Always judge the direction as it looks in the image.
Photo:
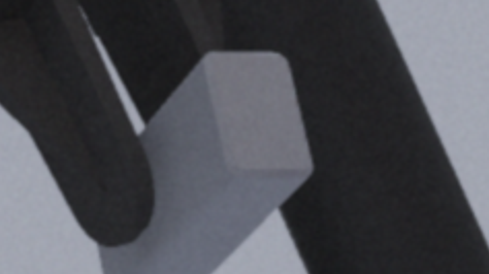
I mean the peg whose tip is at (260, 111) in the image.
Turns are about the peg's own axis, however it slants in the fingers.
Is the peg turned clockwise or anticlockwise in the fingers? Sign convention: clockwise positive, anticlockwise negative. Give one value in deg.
15.0

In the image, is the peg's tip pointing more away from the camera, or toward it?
Toward
